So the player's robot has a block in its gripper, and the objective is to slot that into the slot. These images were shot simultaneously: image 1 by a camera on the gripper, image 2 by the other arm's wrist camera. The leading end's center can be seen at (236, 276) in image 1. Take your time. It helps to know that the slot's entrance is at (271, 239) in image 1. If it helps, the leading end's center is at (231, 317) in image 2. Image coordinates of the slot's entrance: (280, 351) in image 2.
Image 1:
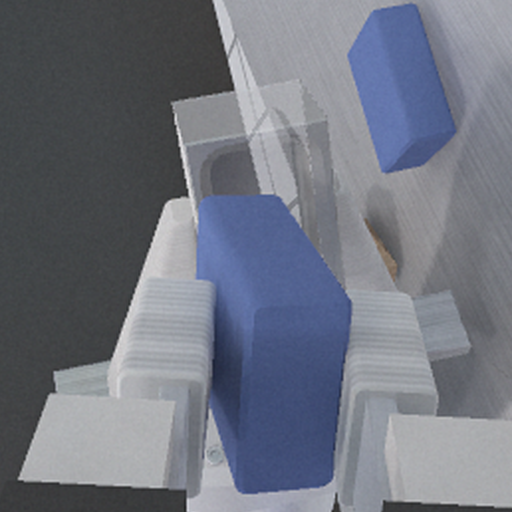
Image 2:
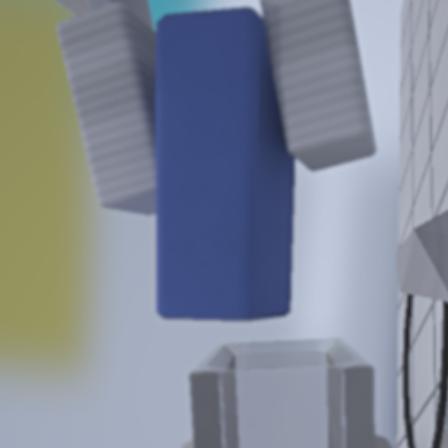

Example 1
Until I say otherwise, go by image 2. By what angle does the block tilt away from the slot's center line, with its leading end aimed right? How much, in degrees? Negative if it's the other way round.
-4

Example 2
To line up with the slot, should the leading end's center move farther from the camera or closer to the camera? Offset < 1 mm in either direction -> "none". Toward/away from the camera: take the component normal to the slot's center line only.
farther

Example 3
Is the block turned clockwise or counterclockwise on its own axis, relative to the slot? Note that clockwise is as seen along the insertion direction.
clockwise

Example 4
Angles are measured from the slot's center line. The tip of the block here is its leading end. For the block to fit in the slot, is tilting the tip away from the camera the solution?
Yes

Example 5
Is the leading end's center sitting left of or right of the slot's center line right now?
left

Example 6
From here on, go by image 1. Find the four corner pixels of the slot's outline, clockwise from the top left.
(208, 160), (309, 142), (329, 310), (237, 329)

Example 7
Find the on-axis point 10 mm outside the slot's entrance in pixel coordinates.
(282, 265)

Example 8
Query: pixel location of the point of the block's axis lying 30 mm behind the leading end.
(278, 367)

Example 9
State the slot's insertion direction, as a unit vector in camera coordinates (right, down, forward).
[-0.18, -0.41, 0.89]

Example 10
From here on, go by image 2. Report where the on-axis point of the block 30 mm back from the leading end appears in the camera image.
(234, 116)

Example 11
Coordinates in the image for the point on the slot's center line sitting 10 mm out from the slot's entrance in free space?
(278, 289)

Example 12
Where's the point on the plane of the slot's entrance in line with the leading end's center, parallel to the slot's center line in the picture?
(233, 355)

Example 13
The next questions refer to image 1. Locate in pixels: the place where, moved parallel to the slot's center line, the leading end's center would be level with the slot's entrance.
(231, 261)

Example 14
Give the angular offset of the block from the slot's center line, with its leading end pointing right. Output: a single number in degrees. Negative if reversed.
-4

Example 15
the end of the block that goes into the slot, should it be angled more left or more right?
right
